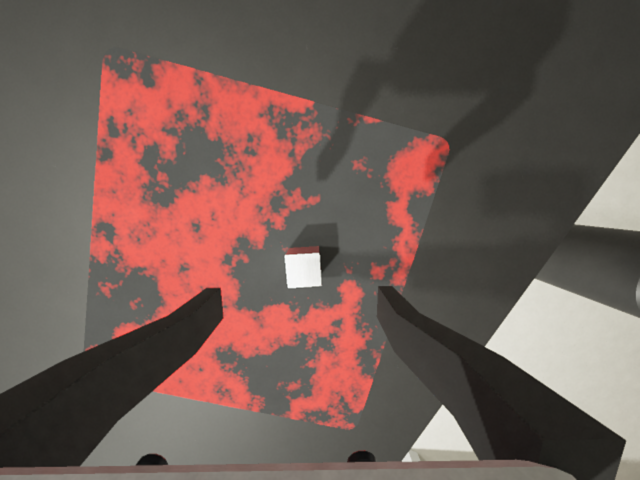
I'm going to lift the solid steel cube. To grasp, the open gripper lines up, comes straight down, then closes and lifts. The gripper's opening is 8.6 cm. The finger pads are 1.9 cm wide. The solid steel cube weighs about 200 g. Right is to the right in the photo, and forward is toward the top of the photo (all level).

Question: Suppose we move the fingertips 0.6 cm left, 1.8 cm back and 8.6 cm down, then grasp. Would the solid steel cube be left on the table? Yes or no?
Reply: No

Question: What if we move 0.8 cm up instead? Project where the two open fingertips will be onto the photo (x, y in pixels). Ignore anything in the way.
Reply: (215, 310) and (381, 309)

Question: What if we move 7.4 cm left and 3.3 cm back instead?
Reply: (98, 357) and (248, 356)

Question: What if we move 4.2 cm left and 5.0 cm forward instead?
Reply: (132, 211) and (300, 210)

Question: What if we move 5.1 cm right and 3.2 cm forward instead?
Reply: (313, 247) and (474, 246)

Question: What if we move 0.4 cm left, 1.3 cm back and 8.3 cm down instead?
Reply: (255, 275) and (348, 274)

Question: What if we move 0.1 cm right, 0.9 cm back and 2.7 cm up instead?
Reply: (201, 350) and (395, 348)

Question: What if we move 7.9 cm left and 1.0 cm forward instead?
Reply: (74, 286) and (233, 285)

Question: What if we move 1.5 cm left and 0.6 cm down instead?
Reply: (199, 298) and (348, 297)
